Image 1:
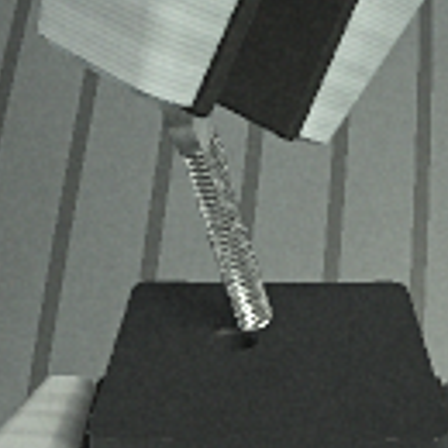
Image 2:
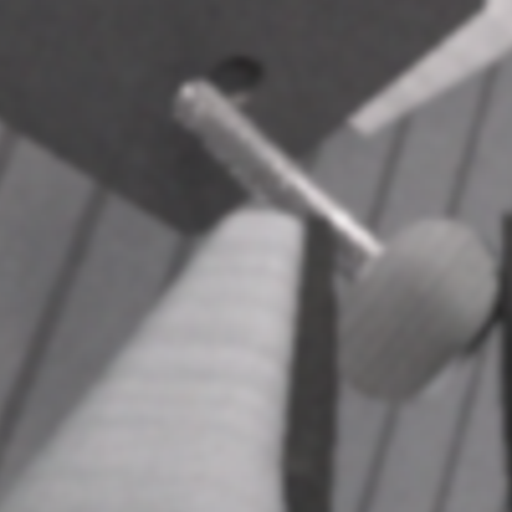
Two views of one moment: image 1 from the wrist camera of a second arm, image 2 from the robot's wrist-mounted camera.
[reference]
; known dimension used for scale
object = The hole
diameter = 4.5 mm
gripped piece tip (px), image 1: [254, 319]
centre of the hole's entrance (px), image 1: [233, 339]
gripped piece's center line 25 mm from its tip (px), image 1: [193, 123]
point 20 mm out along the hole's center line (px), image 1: [231, 156]
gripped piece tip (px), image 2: [192, 100]
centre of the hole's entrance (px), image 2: [236, 80]
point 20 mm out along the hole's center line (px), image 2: [306, 250]
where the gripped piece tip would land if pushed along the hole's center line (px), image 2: [189, 94]
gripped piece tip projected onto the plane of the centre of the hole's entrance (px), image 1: [254, 325]

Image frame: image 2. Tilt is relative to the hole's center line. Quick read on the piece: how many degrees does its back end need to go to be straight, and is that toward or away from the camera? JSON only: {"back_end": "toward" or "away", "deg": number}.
{"back_end": "toward", "deg": 5.3}

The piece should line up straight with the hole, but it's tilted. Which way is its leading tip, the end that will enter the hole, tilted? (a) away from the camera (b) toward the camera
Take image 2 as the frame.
b

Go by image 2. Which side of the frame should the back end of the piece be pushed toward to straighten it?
Left

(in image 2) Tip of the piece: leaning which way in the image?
Left
